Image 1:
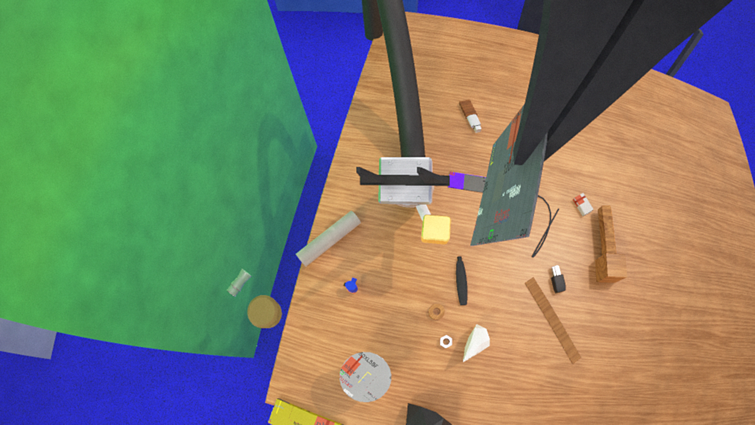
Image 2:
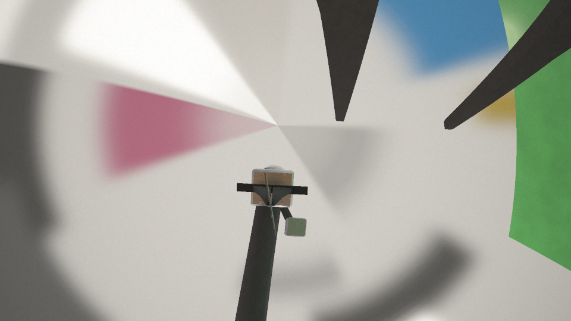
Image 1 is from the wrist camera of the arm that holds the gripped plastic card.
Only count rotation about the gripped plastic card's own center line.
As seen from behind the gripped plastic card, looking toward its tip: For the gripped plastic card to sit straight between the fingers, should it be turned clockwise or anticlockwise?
Anticlockwise
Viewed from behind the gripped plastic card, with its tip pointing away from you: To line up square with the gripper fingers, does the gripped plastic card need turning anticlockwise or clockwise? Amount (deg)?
Anticlockwise, 12 deg
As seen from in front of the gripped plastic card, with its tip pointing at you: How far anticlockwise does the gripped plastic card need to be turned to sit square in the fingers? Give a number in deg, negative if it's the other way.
-12
